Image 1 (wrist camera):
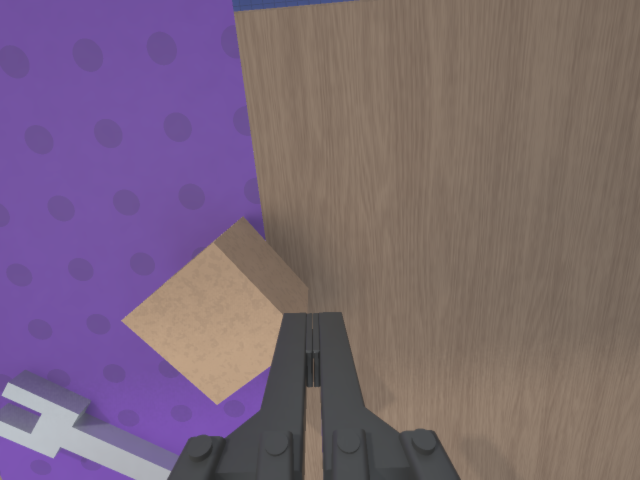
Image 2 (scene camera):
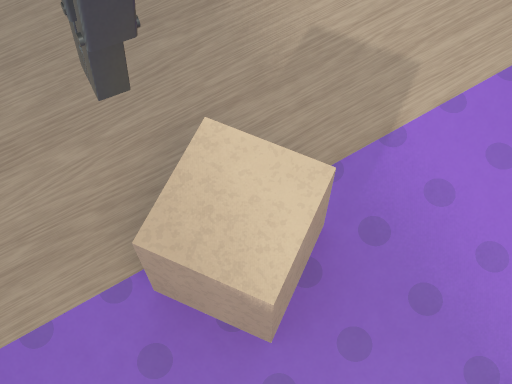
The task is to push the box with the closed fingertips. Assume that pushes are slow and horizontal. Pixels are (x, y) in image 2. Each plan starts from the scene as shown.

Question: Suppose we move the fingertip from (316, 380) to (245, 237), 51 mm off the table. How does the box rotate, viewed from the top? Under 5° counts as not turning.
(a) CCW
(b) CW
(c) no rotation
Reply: b

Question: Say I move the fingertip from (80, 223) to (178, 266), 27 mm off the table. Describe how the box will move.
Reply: It slides, and turns counterclockwise by about 30° (seen from above).

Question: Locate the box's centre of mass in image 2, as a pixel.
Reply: (238, 233)
